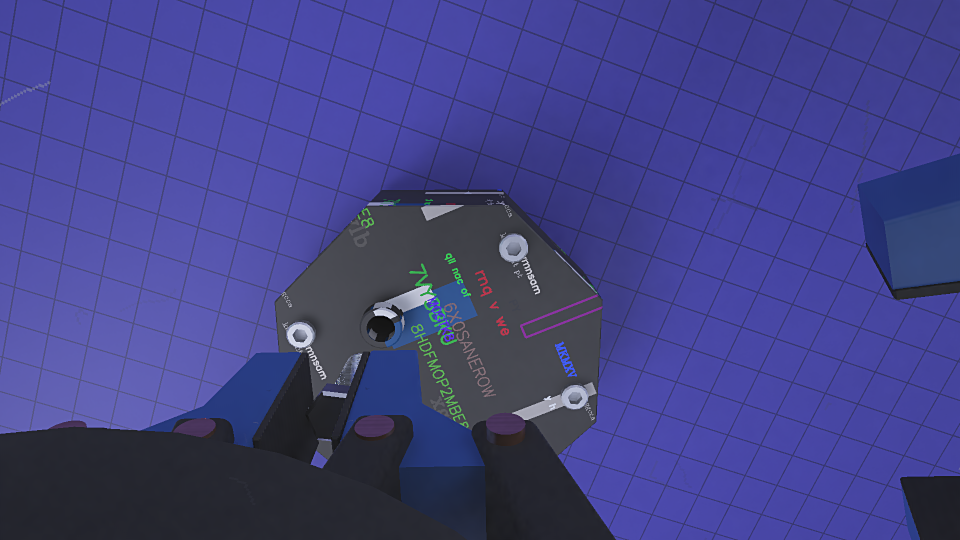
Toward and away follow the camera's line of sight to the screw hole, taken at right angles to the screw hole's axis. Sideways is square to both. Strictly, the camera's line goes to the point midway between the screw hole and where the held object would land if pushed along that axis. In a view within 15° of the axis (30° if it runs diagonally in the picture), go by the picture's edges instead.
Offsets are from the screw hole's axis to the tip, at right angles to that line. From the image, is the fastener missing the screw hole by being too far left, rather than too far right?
Yes
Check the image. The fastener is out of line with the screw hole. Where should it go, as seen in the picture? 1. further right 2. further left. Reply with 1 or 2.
1
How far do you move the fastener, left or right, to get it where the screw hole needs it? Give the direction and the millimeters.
1.4 mm right
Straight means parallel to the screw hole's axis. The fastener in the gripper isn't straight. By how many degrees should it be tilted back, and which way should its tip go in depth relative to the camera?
7°, tip toward the camera
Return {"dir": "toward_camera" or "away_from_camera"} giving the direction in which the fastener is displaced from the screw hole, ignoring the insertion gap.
{"dir": "away_from_camera"}
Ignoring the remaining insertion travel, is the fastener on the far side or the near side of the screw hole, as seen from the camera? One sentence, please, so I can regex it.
It is on the far side.
